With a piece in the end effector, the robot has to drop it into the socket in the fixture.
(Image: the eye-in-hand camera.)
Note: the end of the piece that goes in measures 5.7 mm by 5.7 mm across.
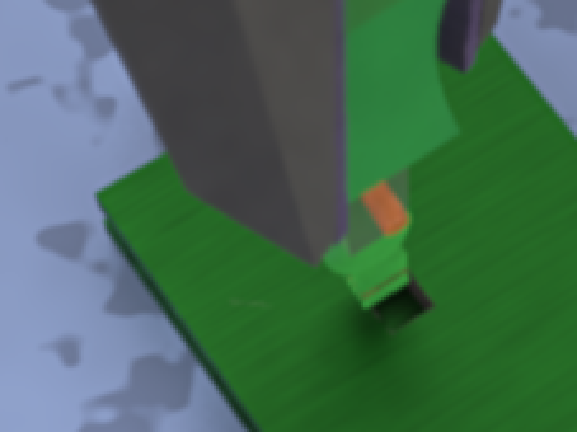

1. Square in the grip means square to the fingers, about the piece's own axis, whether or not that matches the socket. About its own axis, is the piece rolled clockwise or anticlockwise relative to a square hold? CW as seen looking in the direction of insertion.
Clockwise

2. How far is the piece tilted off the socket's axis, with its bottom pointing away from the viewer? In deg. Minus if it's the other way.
10

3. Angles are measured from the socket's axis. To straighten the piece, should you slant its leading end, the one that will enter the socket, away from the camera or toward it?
toward

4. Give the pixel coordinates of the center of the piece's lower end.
[373, 275]

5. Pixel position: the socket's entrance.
[398, 299]

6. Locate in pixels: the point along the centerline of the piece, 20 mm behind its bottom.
[361, 199]

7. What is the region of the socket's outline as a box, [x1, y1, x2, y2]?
[362, 267, 434, 332]

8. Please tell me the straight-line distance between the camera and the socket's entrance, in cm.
16.8 cm

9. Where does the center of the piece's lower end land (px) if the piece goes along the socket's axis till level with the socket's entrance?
[373, 296]

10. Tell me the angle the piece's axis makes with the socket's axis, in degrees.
11°
